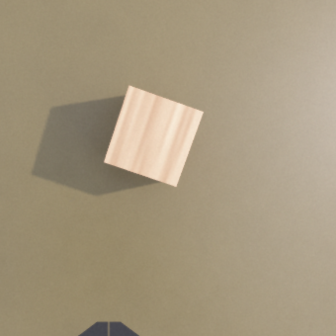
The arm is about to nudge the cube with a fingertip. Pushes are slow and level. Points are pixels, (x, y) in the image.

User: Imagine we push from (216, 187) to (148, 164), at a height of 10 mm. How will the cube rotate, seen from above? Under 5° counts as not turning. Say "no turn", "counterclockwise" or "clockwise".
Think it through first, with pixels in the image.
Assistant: In the image, it goes mostly left.
The center of mass is at (149, 138).
The push's line passes below the center of mass.
Pushing left, below the center of mass, turns it clockwise.
Answer: clockwise
